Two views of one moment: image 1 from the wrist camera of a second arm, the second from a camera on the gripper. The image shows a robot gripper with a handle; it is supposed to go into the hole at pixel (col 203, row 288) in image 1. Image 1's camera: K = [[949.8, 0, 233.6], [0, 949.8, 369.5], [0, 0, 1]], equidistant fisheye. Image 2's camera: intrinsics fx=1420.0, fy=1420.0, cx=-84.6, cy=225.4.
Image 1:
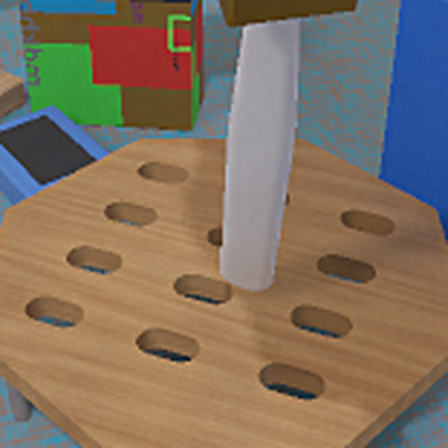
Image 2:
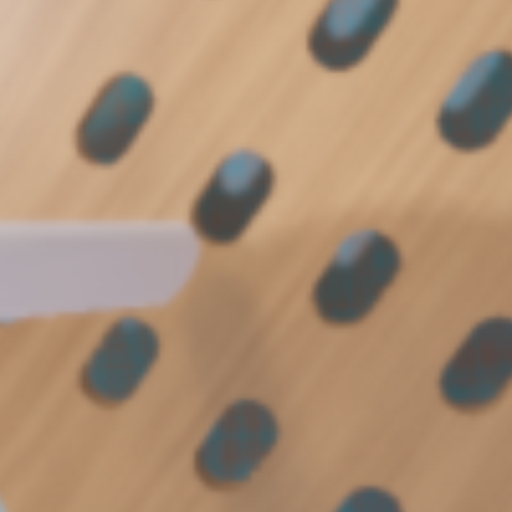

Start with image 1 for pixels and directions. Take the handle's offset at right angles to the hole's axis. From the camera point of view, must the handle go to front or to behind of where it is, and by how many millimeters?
To behind, 4 mm

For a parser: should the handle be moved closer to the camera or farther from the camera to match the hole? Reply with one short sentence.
It should be moved farther from the camera.

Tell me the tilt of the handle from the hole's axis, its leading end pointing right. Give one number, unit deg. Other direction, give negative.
-1

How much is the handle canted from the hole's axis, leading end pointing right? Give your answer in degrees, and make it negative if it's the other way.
-1

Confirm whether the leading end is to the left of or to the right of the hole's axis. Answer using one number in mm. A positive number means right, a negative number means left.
11

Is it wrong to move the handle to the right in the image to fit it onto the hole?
Yes

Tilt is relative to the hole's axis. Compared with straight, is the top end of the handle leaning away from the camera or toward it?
Toward

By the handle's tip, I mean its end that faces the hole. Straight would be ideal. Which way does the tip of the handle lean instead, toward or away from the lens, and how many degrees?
Away from the lens, 21°
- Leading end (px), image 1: (246, 281)
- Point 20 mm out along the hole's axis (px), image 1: (202, 225)
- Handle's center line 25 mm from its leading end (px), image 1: (251, 228)
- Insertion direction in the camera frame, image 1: [-0.01, 0.69, 0.72]
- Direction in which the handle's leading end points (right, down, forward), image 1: [-0.04, 0.39, 0.92]
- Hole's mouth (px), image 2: (231, 198)
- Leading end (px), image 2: (182, 263)
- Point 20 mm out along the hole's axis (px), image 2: (212, 204)
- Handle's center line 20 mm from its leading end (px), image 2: (108, 266)
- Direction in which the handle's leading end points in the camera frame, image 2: [0.65, 0.00, 0.76]
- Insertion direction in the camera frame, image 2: [0.34, -0.06, 0.94]
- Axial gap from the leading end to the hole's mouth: 6 mm
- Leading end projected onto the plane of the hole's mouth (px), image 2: (189, 259)
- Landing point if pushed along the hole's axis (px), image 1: (245, 300)

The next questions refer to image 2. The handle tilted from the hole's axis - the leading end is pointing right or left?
Right

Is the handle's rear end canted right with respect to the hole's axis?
No

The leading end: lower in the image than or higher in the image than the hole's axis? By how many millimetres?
9 mm lower

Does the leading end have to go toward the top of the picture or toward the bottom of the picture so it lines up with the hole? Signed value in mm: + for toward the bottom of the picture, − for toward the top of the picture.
-9
